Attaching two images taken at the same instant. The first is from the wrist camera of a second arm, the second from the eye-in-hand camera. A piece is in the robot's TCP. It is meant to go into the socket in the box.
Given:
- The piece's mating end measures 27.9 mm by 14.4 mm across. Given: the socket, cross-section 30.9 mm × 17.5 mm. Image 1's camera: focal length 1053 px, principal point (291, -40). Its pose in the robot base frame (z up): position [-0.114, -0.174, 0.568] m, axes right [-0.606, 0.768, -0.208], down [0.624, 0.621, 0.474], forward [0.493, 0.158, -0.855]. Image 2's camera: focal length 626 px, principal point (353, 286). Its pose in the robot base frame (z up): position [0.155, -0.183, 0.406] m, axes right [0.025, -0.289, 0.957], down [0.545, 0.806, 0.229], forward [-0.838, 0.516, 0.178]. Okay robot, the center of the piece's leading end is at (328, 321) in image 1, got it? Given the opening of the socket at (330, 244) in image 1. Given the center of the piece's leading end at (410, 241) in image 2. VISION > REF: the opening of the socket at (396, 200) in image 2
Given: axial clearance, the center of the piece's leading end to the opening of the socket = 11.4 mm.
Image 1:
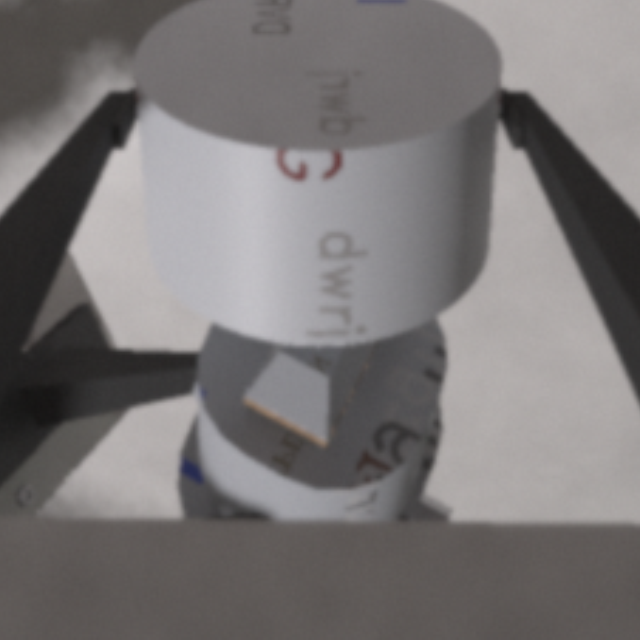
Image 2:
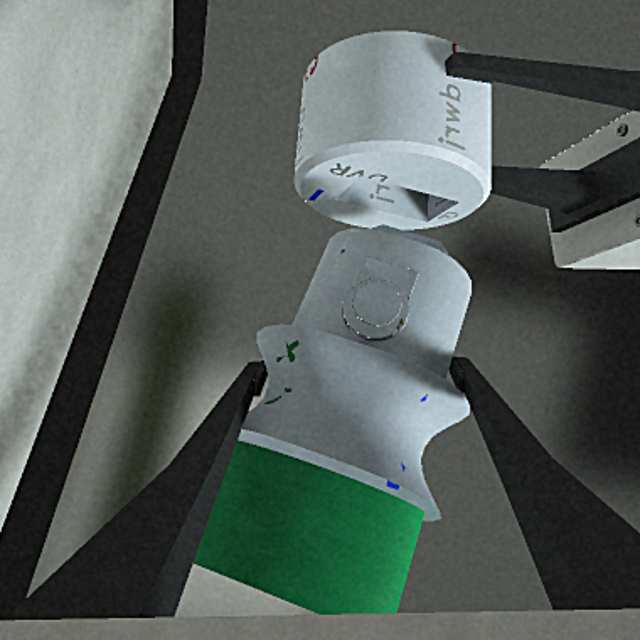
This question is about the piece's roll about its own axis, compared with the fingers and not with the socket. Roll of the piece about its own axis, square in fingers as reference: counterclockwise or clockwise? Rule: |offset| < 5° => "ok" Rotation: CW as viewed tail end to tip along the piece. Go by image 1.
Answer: ok

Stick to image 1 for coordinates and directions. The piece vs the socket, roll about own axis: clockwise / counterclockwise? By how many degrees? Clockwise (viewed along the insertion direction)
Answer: Counterclockwise, 27°

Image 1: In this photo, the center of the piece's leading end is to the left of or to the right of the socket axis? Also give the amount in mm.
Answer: 0 mm

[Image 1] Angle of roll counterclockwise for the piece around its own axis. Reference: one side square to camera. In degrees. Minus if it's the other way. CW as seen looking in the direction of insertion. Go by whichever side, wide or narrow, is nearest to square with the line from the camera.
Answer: 20

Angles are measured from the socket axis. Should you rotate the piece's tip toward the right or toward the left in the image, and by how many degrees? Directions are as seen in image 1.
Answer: Toward the left, 4°

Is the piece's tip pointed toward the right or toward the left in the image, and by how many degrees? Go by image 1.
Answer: Toward the right, 4°

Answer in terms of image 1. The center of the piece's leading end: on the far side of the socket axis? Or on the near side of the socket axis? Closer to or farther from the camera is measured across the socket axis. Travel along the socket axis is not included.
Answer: Near side

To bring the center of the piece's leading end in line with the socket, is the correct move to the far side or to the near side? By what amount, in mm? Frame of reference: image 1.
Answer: Far side, 5 mm

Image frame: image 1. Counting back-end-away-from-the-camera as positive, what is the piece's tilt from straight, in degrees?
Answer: 19 degrees

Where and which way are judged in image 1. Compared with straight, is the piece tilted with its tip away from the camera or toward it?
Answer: It's tilted with its tip toward the camera.

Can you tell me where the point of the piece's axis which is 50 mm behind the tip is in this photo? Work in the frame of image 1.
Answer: (311, 456)

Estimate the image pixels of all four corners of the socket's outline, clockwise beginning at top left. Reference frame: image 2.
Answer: (334, 199), (360, 176), (459, 202), (427, 222)

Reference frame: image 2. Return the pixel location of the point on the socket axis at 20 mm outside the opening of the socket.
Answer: (393, 267)

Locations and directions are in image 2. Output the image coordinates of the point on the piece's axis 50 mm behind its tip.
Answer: (350, 403)

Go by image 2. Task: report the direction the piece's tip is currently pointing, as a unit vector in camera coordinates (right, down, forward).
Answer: [0.33, -0.83, 0.45]

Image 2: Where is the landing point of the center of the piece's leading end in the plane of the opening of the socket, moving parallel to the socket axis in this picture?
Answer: (411, 204)

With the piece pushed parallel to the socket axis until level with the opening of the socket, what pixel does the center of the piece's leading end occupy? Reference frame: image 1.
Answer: (328, 263)

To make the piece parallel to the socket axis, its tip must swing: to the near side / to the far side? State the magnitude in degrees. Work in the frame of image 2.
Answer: Near side, 13°

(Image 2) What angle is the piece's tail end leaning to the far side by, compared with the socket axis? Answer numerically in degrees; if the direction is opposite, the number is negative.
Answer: -13
